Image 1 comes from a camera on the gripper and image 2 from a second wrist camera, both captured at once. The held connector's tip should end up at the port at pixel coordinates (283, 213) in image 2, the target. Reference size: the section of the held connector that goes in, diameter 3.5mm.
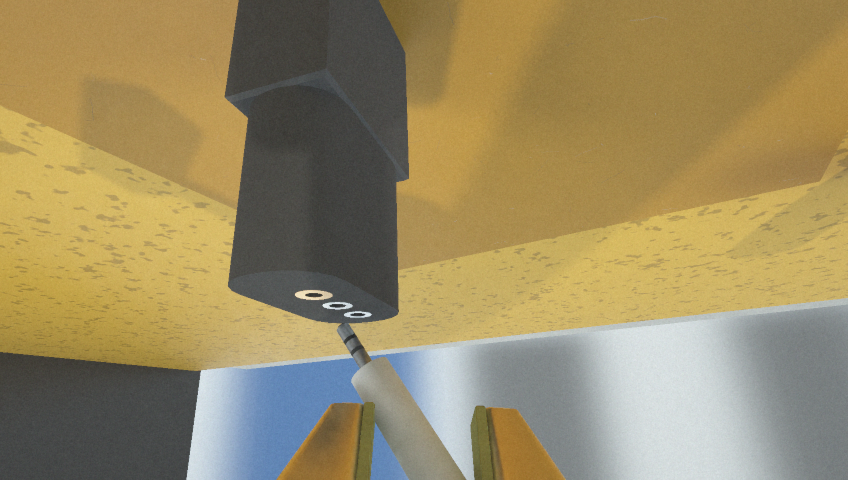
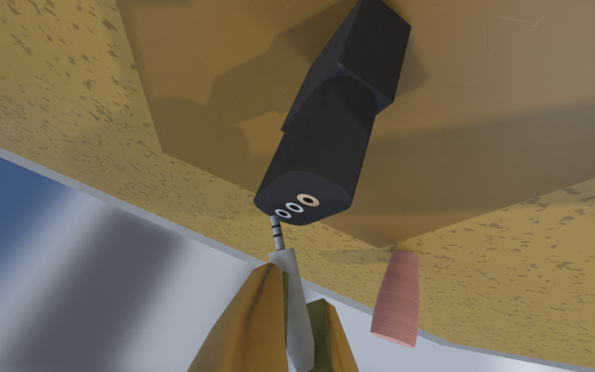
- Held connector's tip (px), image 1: [341, 326]
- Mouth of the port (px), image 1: [357, 314]
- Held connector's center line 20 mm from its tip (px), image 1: [382, 391]
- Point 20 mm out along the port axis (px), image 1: [356, 396]
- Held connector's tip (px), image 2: [273, 214]
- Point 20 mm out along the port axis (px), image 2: [264, 260]
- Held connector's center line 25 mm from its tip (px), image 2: [287, 280]
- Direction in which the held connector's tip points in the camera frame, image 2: [-0.22, -0.94, 0.24]
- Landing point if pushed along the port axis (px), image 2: [276, 208]
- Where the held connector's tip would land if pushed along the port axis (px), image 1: [342, 315]

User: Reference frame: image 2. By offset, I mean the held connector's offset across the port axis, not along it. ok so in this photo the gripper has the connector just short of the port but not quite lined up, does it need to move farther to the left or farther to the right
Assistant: farther to the right

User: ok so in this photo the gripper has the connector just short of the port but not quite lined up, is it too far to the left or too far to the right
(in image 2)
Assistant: too far to the left

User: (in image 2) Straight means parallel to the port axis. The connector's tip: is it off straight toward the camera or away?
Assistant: Toward, by 9.1°.

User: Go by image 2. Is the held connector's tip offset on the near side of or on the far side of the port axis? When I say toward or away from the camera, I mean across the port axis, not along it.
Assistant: Near side

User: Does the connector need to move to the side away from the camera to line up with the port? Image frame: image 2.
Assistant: Yes

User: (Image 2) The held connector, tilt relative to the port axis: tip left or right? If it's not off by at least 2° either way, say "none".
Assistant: Left
